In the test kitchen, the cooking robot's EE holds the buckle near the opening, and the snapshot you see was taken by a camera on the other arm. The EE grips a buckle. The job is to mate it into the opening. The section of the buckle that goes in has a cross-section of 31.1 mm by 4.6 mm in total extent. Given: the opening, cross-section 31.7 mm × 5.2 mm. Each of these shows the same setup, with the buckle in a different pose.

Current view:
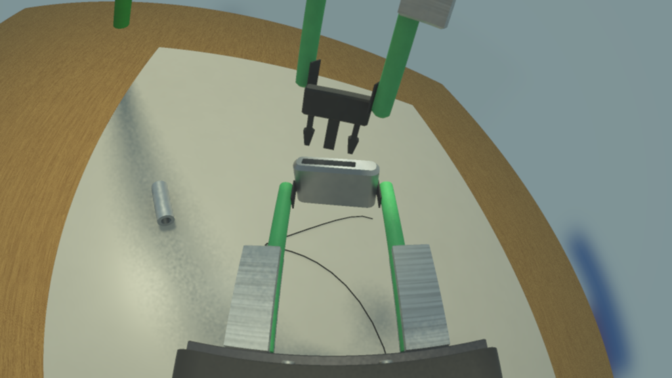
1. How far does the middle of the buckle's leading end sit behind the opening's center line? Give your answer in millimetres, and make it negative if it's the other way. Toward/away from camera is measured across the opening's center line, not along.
3.2
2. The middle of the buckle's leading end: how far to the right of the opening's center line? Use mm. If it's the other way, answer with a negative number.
0.3
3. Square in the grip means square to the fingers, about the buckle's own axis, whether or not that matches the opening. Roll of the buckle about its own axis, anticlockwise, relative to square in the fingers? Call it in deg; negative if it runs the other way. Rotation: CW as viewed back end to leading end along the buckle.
23
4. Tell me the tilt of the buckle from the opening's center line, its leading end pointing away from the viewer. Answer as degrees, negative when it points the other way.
1

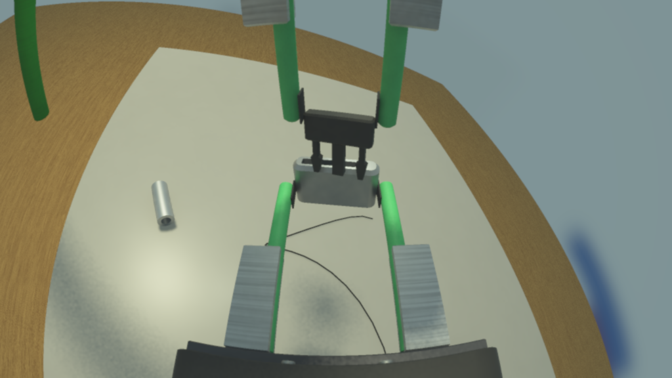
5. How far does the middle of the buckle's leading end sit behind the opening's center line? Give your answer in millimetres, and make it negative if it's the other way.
-10.7
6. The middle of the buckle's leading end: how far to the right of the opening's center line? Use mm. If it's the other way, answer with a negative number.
5.7
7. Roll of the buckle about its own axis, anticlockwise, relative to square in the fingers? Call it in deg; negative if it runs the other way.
-11
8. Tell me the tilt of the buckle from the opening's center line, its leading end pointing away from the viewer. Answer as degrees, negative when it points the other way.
-5

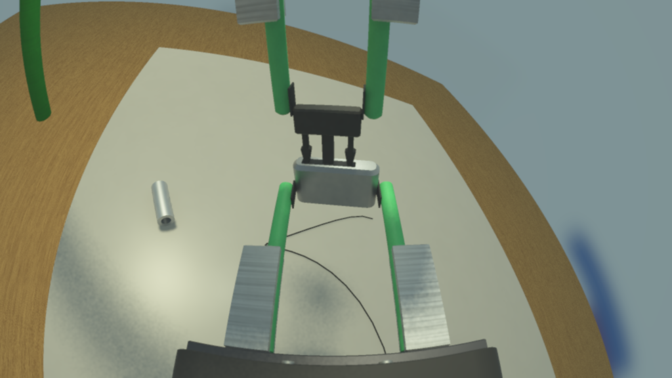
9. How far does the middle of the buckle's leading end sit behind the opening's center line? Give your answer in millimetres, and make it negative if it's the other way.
0.0
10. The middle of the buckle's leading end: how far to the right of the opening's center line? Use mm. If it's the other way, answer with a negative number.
0.0
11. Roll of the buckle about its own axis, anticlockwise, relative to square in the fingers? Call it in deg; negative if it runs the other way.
0
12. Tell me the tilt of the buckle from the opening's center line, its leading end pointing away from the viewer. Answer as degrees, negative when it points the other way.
0

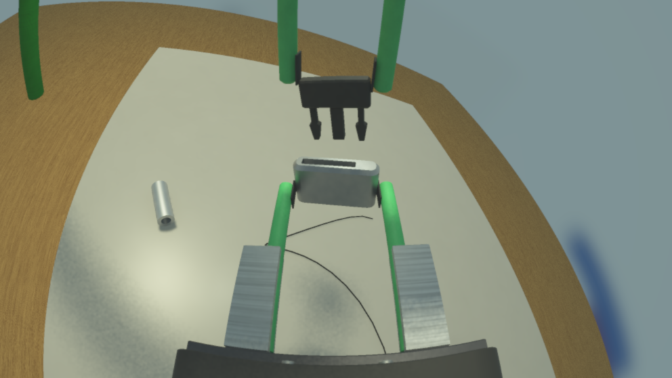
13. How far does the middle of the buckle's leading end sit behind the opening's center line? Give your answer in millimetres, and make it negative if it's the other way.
1.7
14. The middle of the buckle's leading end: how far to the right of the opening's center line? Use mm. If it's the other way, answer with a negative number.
6.2
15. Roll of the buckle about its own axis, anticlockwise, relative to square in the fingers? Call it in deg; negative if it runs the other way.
-3
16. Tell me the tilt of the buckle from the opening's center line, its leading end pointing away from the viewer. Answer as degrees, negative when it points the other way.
0
